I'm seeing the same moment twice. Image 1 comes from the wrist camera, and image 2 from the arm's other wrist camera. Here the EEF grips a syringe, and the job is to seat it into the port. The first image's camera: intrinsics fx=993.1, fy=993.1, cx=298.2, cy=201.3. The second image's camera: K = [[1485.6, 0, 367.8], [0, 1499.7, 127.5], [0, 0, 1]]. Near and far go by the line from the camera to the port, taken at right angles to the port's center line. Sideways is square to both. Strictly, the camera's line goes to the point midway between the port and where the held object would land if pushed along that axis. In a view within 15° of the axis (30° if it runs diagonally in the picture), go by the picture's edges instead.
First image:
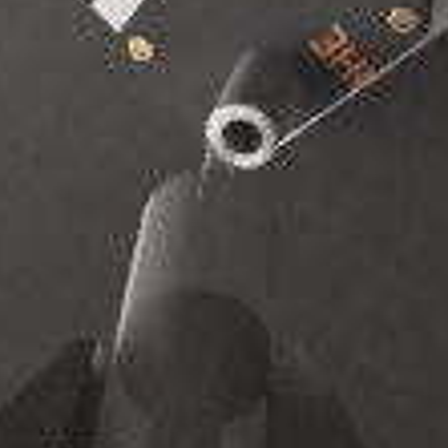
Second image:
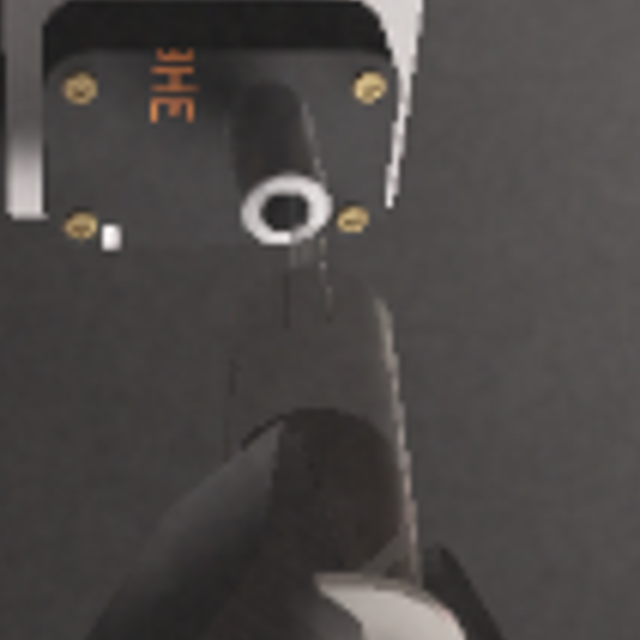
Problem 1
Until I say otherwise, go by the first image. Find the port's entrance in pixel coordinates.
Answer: (241, 137)
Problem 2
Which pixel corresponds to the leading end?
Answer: (221, 149)
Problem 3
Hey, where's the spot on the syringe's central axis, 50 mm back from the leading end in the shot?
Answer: (195, 357)
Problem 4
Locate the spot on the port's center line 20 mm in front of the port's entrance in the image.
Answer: (213, 202)
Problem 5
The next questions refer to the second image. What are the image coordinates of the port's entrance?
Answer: (285, 211)
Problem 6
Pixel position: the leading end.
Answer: (305, 236)
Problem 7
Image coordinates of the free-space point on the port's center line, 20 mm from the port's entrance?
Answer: (305, 311)
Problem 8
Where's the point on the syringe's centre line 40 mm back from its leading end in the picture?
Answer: (313, 429)
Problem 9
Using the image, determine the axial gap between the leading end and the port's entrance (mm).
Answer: 4 mm
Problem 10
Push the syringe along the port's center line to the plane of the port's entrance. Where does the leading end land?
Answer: (301, 219)
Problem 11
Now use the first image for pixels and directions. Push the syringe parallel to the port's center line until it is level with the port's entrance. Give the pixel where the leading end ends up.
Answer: (226, 138)
